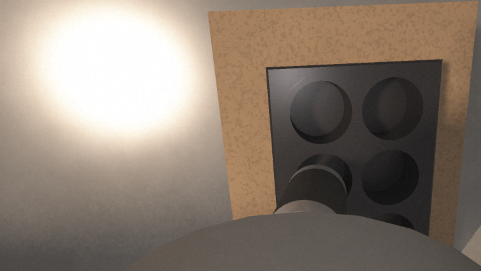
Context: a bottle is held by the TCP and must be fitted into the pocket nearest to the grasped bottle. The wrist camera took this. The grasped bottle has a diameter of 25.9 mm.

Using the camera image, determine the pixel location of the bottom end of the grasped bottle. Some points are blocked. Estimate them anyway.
x=317, y=191
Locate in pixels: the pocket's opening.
x=323, y=182
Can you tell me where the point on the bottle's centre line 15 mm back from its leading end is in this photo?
x=314, y=204
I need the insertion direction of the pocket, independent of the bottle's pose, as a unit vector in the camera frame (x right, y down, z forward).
[-0.06, -0.30, 0.95]
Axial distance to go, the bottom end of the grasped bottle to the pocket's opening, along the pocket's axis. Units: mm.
9.3 mm
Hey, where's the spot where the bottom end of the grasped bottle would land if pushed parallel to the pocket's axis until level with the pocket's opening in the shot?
x=315, y=184
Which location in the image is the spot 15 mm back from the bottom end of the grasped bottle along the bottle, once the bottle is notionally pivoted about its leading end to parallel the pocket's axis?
x=320, y=203
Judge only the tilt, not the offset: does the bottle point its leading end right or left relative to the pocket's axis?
Right
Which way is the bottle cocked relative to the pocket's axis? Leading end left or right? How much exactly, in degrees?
10° right
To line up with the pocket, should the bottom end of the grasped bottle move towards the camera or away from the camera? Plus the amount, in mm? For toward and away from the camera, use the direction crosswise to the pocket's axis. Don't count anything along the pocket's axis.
0.1 mm towards
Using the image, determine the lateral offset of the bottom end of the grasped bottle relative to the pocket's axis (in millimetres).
4.0
